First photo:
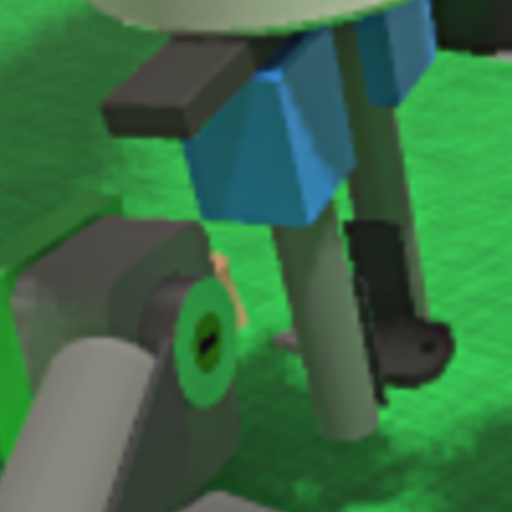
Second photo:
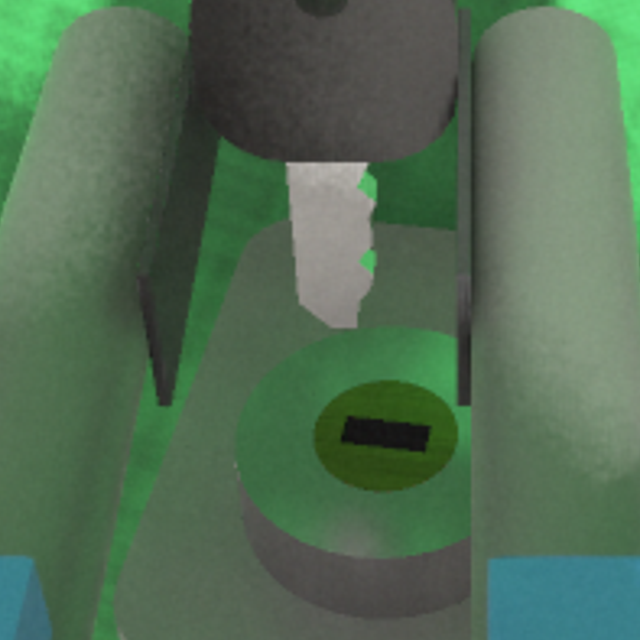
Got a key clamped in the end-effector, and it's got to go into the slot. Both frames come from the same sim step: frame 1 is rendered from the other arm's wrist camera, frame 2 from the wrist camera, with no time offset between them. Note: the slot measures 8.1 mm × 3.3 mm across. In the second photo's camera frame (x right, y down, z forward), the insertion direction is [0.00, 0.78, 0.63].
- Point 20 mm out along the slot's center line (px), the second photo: (378, 278)
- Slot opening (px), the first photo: (208, 342)
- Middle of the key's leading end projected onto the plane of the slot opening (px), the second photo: (352, 429)
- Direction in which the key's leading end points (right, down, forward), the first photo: [-0.96, -0.10, 0.28]
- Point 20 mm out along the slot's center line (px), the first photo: (292, 349)
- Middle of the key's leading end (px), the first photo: (276, 341)
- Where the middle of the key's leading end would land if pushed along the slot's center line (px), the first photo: (215, 336)

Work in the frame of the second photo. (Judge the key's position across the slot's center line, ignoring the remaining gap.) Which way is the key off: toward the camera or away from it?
Away from the camera, 0.9 mm.

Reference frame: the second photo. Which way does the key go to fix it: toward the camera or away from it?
Toward the camera, 0.9 mm.

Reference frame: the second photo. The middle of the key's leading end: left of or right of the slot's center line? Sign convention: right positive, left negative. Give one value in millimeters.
-3.1
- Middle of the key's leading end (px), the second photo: (345, 316)
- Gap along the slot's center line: 14.8 mm
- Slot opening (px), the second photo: (385, 434)
